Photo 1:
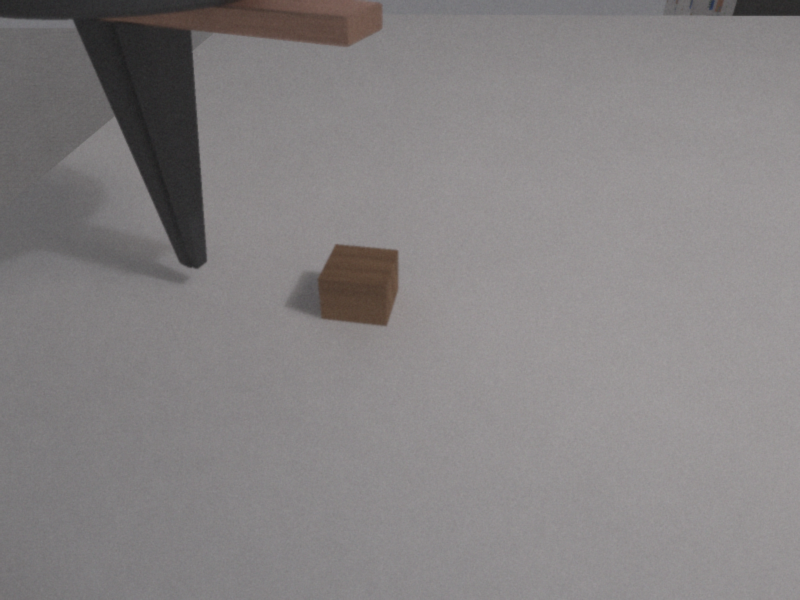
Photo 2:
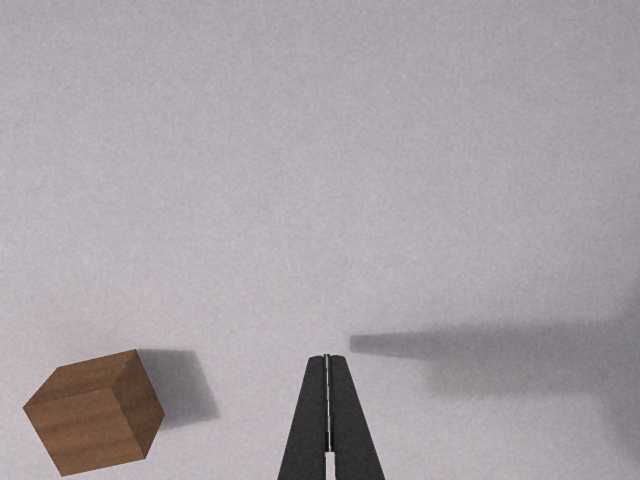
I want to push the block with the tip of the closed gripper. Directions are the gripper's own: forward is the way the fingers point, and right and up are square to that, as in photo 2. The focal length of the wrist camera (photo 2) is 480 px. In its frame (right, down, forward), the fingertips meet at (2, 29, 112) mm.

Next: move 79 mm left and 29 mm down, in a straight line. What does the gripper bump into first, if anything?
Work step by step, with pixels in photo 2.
Path of the gripper's tip: (327, 362) to (18, 469)
Height above the table: 9 mm to 9 mm
After 43 mm, a finger hits the block at (137, 447).
Answer: The block

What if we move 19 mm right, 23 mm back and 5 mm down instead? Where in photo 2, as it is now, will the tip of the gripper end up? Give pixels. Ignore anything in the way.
(428, 452)

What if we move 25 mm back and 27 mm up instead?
(325, 310)

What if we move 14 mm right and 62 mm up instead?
(391, 79)
